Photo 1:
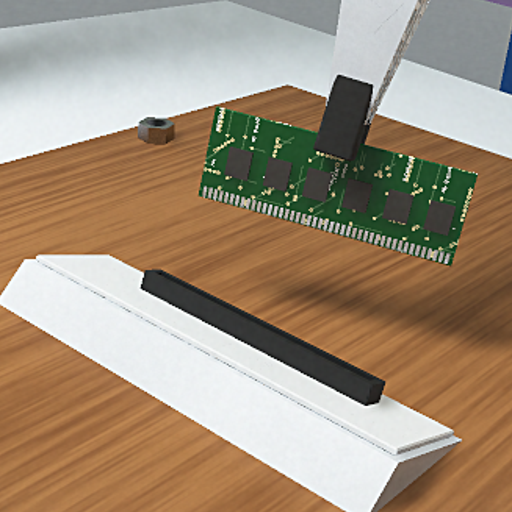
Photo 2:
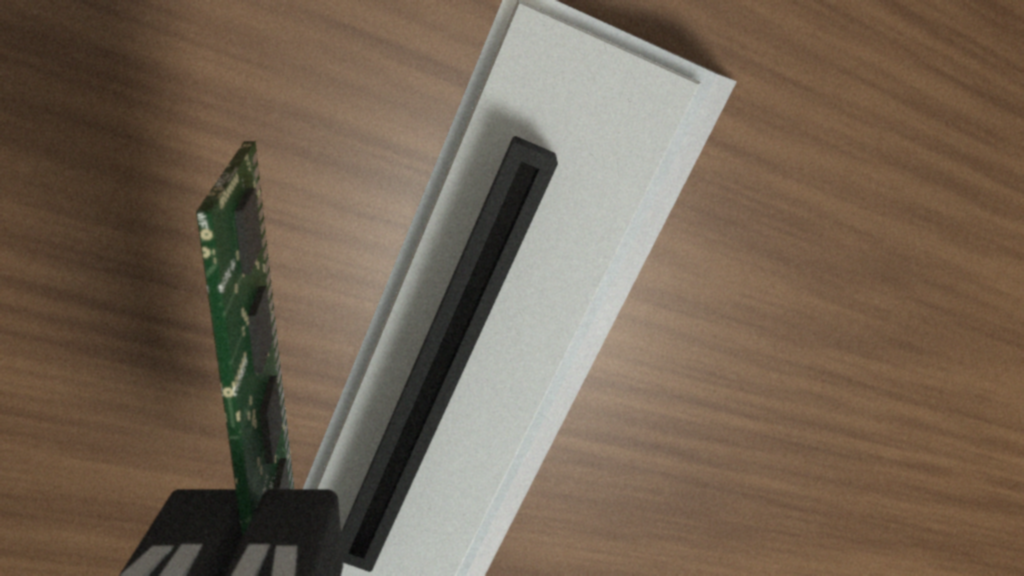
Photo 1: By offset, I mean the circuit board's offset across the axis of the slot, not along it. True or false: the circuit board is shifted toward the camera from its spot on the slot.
False
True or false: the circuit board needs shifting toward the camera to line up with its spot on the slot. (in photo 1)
True
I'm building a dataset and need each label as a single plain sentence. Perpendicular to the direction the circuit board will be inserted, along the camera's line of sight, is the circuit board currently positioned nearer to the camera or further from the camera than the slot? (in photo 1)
It is positioned further from the camera.
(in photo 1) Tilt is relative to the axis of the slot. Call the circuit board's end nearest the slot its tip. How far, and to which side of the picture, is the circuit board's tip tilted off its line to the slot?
4° to the right
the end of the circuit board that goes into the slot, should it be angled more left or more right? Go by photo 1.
left
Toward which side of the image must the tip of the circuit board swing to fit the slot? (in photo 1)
Left
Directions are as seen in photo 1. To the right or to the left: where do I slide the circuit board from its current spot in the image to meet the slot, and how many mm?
To the left, 12 mm
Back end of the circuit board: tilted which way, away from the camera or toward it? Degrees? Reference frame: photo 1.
Toward the camera, 6°
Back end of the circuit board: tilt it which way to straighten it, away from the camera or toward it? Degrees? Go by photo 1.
Away from the camera, 6°
